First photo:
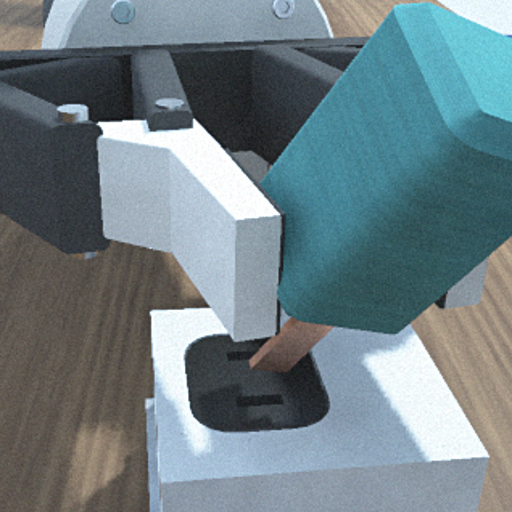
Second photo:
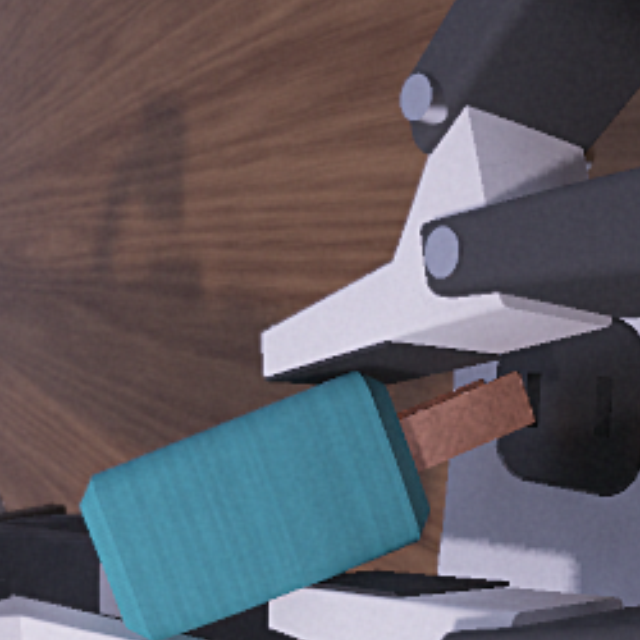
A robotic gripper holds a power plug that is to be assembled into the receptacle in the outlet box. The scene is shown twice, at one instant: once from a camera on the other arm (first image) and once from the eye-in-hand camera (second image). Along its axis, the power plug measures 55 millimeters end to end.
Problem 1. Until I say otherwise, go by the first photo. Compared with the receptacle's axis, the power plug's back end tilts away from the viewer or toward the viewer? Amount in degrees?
toward, 20°
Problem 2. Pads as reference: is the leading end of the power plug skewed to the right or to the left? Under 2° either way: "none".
left
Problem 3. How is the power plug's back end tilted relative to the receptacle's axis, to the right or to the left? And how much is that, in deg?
right, 28°
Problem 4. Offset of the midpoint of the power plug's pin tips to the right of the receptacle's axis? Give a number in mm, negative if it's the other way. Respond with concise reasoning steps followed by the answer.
Leading end at (258, 332), receptacle at (253, 376)
Gap along the axis ≈ 10.0 mm
Pushed straight in, it lands at (256, 384)
Its miss has a component of 2.6 px to the right
Scale that way ≈ 6.13 px/mm
Offset = 2.6 / 6.13 = 0.4 mm
Answer: 0.4
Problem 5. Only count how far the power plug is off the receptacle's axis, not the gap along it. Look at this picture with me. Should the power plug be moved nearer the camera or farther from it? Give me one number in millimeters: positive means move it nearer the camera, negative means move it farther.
-2.1 mm
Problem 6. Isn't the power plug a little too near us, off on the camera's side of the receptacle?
Yes
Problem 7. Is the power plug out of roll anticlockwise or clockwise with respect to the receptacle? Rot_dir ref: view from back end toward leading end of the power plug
anticlockwise
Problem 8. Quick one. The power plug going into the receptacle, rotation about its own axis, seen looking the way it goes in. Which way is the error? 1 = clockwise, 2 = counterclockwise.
2
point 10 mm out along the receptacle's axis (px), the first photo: (255, 325)
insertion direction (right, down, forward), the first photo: [-0.03, 0.88, 0.48]
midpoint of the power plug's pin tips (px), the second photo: (507, 398)
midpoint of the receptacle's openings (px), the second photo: (567, 403)
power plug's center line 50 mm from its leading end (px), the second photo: (147, 543)
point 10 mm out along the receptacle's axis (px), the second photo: (519, 398)
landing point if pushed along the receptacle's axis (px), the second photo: (555, 402)
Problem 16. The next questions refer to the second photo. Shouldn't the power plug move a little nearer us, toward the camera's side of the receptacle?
Yes
